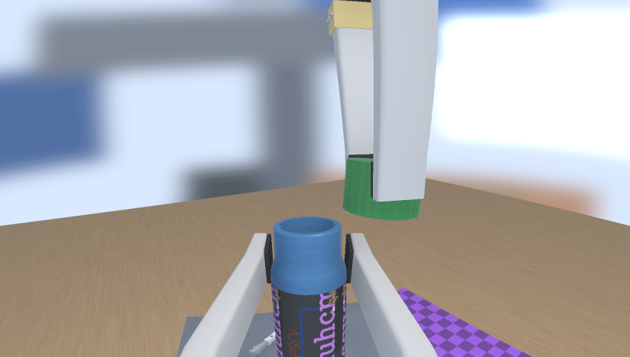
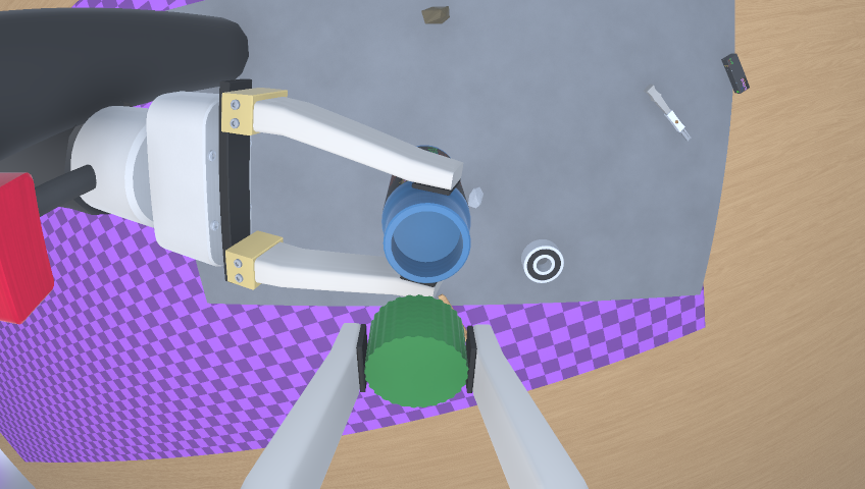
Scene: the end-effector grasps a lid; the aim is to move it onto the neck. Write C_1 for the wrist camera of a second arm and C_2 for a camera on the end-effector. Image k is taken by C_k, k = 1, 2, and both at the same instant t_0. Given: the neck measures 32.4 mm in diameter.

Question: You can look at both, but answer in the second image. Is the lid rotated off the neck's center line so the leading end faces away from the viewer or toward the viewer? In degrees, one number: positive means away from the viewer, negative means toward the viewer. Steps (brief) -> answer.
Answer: Leading end at (416, 332)
20 mm back along its center line: (416, 368)
If it were straight, that would be at (416, 364)
The difference has a component of 4.3 px away from the viewer
At about 2.16 px/mm, that's 4.3 / 2.16 = 2.0 mm
Its tail end leans asin(2.0 / 20) = 6° that way, so its leading end points toward the viewer
Answer: -6
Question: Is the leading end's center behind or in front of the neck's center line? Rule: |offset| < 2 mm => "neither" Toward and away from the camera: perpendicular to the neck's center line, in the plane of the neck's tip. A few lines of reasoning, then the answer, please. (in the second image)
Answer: The second image: leading end at (416, 332), neck at (427, 245)
The first image: leading end at (380, 210), neck at (307, 224)
Let g be the gap along the axis, d the offset away from the second image's camera, and s the offset to the right in the second image
s ≈ -4.1 mm
In the second image it looks 34.0 mm out along the axis: 0.4 g + 0.92 d + 0.03 s = 34.0
In the first image it looks 5.4 mm out along the axis: 0.96 g + 0.03 d + 0.28 s = 5.4
Solving: g = 5.7 mm, d = 34.6 mm
Answer: Behind
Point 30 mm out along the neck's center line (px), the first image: (305, 160)
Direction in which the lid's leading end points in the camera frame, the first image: [-0.07, 0.99, 0.13]
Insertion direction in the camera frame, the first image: [0.03, 0.99, 0.14]
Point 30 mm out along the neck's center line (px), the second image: (428, 284)
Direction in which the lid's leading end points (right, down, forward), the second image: [0.00, -0.49, 0.87]
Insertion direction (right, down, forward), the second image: [-0.01, -0.40, 0.92]
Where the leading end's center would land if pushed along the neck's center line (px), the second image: (417, 324)
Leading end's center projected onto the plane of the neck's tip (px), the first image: (380, 221)
